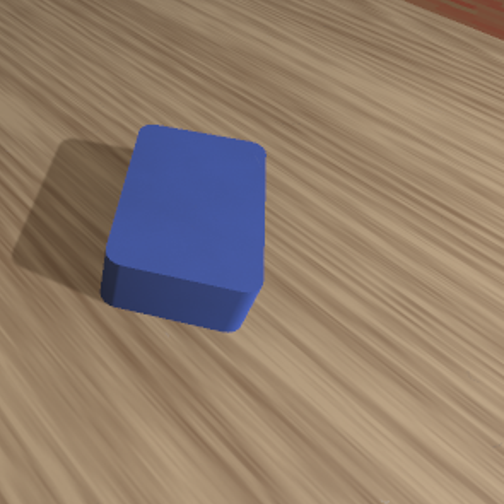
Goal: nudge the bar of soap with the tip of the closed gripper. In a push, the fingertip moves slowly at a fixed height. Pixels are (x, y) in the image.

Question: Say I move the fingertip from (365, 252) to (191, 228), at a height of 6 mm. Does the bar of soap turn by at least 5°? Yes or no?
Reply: No
